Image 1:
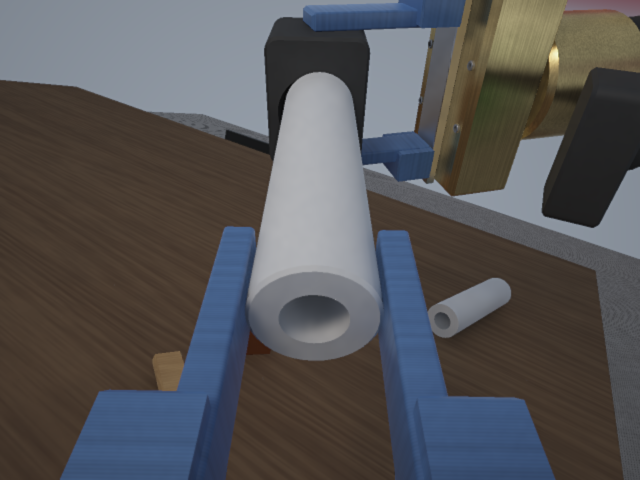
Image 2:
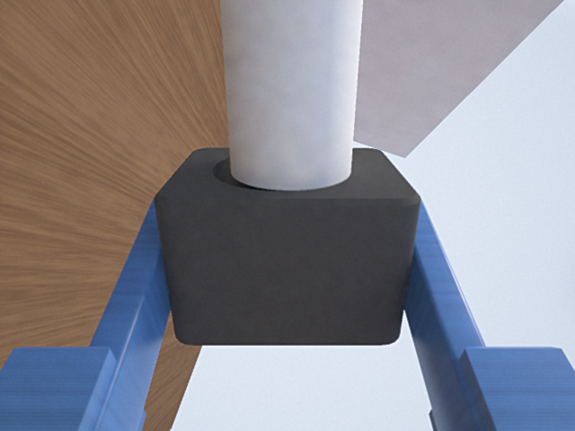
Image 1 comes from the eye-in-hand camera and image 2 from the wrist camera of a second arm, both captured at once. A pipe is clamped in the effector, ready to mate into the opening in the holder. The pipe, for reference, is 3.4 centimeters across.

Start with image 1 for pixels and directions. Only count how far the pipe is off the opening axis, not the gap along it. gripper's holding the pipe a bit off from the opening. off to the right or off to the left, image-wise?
to the right
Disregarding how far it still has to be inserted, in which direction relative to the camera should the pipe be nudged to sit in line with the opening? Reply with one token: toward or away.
away
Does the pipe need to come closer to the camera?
No.
